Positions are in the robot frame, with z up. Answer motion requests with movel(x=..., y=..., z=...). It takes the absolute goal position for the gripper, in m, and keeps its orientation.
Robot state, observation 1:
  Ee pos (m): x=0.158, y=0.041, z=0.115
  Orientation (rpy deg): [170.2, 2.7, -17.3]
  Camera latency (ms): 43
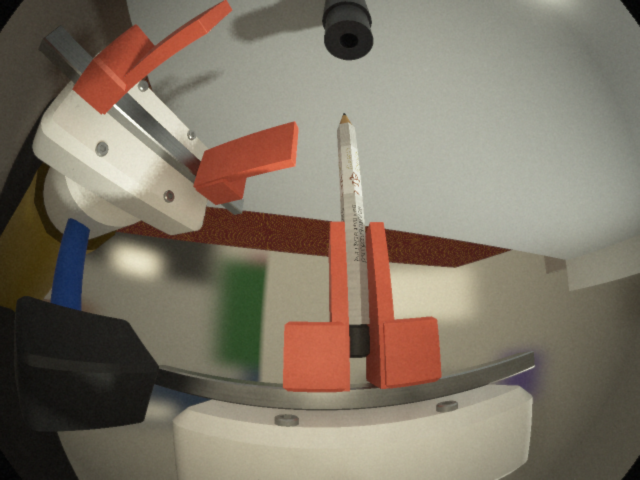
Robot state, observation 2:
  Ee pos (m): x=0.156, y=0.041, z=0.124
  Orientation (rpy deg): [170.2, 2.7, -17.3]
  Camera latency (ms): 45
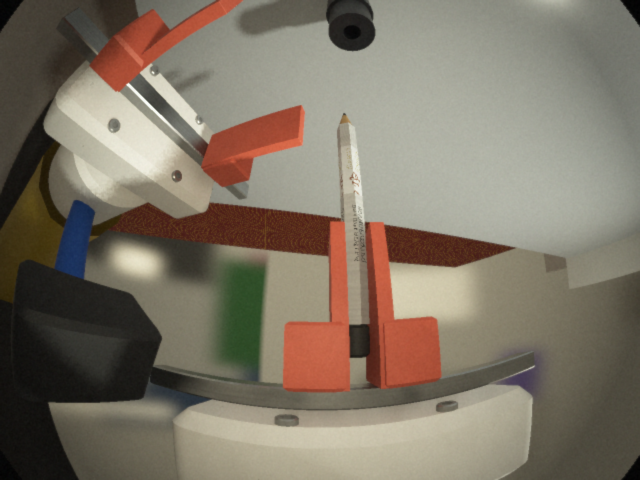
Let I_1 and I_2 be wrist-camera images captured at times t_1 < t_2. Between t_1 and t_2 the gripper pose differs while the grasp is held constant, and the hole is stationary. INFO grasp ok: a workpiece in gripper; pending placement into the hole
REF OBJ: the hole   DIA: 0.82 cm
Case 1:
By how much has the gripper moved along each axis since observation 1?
x=-0.002, y=0.000, z=0.009
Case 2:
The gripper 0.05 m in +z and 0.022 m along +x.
movel(x=0.178, y=0.041, z=0.174)
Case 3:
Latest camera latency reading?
45 ms
